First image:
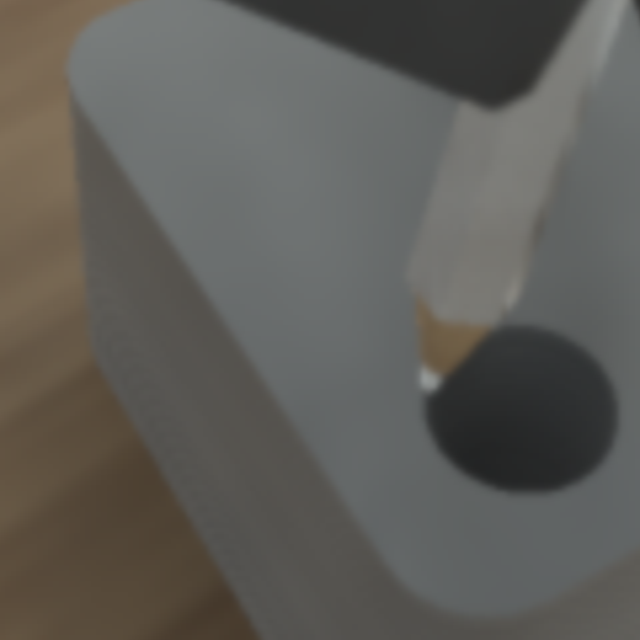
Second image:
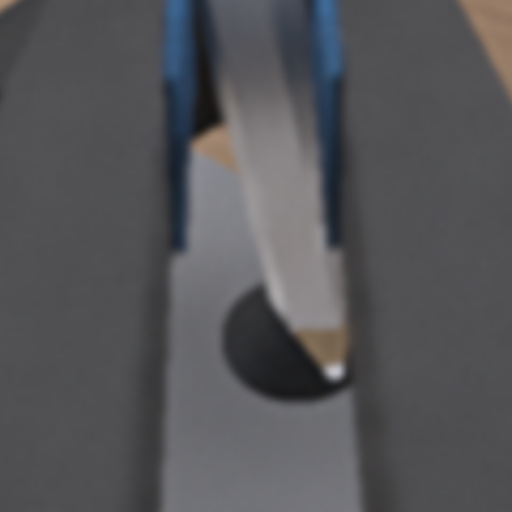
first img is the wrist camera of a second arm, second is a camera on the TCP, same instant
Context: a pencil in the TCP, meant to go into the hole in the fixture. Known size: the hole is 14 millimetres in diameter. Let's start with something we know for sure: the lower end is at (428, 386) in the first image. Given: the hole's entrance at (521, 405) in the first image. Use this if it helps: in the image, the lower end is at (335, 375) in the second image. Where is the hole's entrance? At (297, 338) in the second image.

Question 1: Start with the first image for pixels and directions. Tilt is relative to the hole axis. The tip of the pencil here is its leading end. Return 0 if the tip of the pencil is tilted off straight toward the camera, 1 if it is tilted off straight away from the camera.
0
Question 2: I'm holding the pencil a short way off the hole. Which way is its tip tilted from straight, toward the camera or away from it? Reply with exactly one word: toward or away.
toward
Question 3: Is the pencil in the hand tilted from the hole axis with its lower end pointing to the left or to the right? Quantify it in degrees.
left, 9.2°
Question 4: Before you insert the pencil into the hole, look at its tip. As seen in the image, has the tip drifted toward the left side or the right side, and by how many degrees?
The left side, 9.2 degrees
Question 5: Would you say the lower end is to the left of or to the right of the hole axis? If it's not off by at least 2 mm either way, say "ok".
left
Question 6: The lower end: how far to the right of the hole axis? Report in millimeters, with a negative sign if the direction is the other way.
-6.6
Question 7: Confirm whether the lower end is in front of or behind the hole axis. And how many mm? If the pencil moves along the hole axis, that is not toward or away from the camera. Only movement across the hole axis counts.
in front, 1.5 mm
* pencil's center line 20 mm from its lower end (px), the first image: (498, 180)
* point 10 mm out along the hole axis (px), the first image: (533, 319)
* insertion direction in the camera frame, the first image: [-0.04, 0.78, 0.62]
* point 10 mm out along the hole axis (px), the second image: (297, 272)
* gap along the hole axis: 2.9 mm
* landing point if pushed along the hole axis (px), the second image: (334, 393)
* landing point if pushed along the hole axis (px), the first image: (426, 410)
